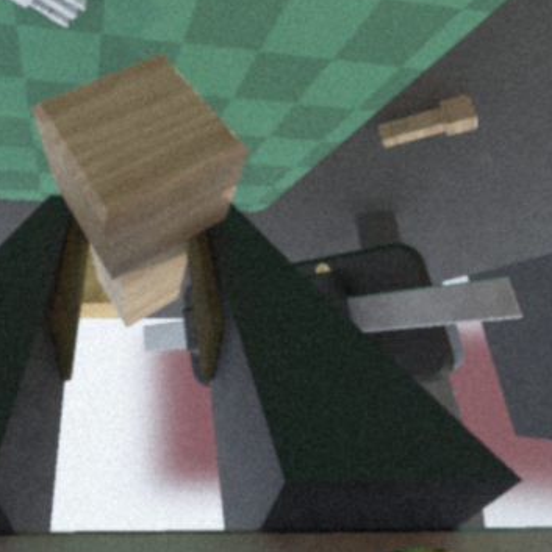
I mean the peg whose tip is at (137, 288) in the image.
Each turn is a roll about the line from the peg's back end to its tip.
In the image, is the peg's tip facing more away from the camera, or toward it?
Away
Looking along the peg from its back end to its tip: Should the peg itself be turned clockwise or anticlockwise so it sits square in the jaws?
Clockwise
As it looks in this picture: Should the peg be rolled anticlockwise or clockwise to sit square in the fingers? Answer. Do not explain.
Clockwise
